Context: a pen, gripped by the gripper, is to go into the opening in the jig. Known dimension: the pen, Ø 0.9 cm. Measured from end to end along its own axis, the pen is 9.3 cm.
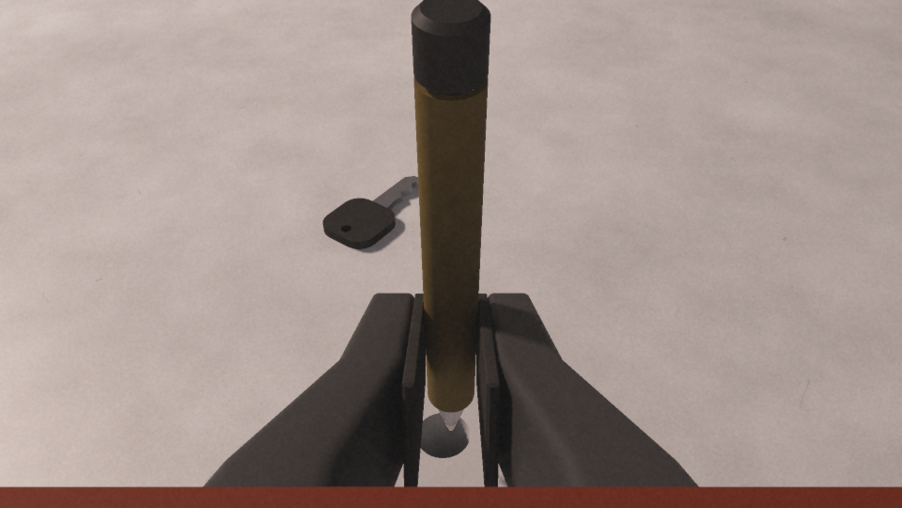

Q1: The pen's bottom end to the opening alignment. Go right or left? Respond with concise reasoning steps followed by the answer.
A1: Lower end at (451, 429), opening at (443, 434)
Gap along the axis ≈ 8.7 mm
Pushed straight in, it lands at (451, 453)
Its miss has a component of 7.6 px right
Scale that way ≈ 4.62 px/mm
Offset = 7.6 / 4.62 = 1.6 mm
So: left
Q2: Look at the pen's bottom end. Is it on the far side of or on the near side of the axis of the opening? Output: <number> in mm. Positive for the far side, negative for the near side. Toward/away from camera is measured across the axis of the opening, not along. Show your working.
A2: Lower end at (451, 429), opening at (443, 434)
Gap along the axis ≈ 8.7 mm
Pushed straight in, it lands at (451, 453)
Its miss has a component of 19.1 px to the near side
Scale that way ≈ 3.94 px/mm
Offset = 19.1 / 3.94 = 4.8 mm
So: -4.8
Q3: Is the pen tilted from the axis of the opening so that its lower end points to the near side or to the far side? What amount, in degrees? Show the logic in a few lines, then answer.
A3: Lower end at (451, 429)
50 mm back along its center line: (451, 265)
If it were straight, that would be at (445, 242)
The difference has a component of 22.3 px to the near side
At about 4.13 px/mm, that's 22.3 / 4.13 = 5.4 mm
Its top leans asin(5.4 / 50) = 6° that way, so its lower end points to the far side
So: far side, 6 degrees
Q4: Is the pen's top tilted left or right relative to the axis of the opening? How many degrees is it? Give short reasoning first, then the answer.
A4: Lower end at (451, 429)
50 mm back along its center line: (451, 265)
If it were straight, that would be at (445, 242)
The difference has a component of 4.1 px right
At about 6.33 px/mm, that's 4.1 / 6.33 = 0.6 mm
Its top leans asin(0.6 / 50) = 1° that way, so its lower end points left
So: right, 1 degree
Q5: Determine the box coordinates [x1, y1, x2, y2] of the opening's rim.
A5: [416, 412, 470, 458]
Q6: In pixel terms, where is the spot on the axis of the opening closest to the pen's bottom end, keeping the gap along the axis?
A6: (442, 410)
